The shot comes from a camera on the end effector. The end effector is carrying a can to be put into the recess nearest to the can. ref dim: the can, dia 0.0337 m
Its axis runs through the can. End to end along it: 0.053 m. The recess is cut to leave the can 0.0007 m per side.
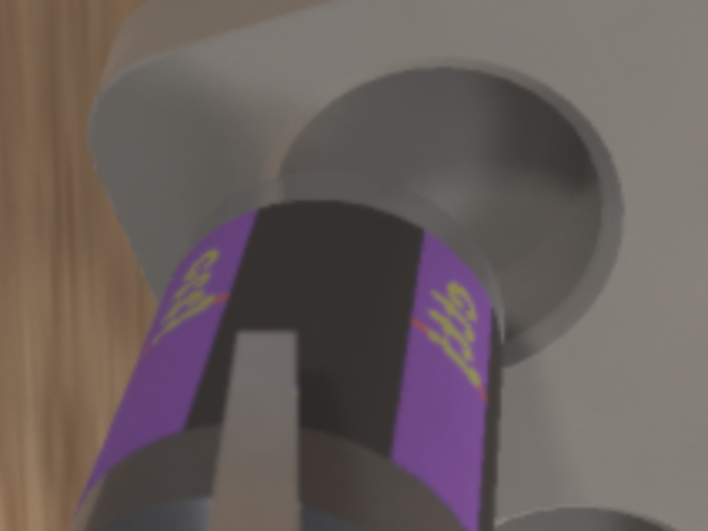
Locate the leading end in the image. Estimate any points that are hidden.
(338, 309)
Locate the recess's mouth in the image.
(436, 228)
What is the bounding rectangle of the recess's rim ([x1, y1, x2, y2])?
[270, 76, 603, 364]
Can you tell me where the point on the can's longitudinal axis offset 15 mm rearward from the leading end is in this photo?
(319, 394)
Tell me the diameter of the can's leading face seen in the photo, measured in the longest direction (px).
291
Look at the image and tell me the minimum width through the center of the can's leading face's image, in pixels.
243
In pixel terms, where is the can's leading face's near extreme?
(332, 179)
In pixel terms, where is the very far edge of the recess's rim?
(437, 365)
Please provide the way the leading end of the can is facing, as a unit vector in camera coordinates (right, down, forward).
[0.13, -0.51, 0.85]
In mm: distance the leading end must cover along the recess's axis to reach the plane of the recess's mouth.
9.5 mm
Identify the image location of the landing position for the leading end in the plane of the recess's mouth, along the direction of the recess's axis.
(339, 260)
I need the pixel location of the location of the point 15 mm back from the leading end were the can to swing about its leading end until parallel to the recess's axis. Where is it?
(336, 395)
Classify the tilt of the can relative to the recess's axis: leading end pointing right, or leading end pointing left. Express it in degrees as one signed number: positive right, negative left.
6
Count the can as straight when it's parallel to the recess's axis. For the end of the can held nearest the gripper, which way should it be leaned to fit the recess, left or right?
right
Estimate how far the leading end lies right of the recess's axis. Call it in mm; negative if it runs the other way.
-10.4
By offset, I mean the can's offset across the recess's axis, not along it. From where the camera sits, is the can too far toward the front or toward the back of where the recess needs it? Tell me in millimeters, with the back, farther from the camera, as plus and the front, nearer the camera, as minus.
+3.7 mm
